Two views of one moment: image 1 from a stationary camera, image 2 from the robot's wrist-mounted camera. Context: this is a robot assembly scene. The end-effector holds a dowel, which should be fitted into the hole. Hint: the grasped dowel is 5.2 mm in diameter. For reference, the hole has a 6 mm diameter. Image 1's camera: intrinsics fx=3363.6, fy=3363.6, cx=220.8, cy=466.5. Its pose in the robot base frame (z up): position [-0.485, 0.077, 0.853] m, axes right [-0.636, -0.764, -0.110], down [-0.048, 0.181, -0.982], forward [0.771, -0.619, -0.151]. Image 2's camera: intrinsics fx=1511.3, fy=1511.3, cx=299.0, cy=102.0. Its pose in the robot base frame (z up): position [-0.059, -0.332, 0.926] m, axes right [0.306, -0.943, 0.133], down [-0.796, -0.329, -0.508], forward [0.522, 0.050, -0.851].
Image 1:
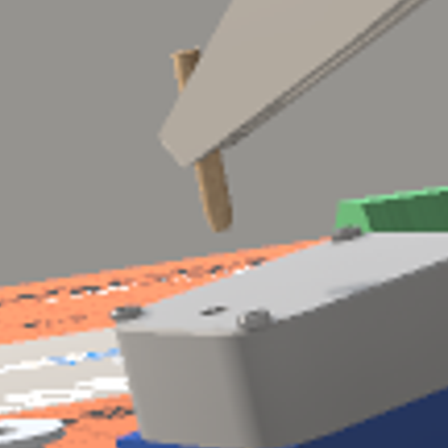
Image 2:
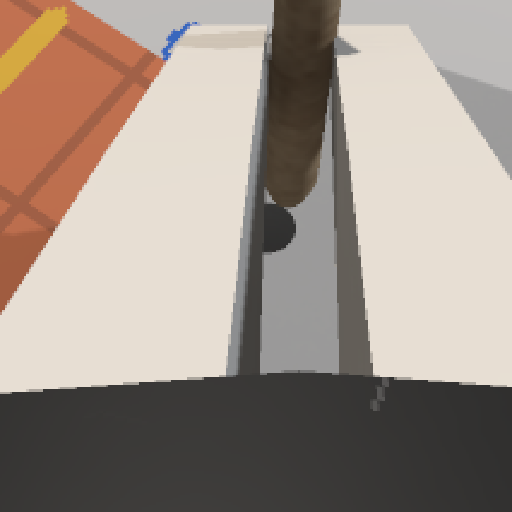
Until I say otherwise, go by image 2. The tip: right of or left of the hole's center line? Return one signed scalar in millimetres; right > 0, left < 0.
2.1
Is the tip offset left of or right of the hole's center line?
Right
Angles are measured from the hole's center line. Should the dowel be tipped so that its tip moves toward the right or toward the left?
Its tip should move toward the right.
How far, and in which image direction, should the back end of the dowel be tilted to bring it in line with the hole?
3.5° to the left
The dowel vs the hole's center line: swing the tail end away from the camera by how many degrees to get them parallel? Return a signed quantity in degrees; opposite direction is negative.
-0.1
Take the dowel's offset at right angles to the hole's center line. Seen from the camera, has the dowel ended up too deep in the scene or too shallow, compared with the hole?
Too shallow
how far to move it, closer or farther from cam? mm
farther, 4.6 mm
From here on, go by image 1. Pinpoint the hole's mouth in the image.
[214, 311]
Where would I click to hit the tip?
[222, 230]
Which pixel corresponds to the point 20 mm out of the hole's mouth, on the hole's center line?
[190, 210]
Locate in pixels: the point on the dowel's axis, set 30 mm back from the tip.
[190, 74]
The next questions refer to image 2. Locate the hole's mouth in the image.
[267, 228]
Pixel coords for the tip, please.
[287, 192]
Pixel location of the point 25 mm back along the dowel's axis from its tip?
[304, 32]
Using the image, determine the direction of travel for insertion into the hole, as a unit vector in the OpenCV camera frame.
[0.00, 0.56, 0.83]
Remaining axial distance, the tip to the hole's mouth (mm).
15.0 mm
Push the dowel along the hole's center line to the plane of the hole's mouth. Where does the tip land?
[288, 267]
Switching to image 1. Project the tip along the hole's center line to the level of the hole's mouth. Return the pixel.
[239, 305]
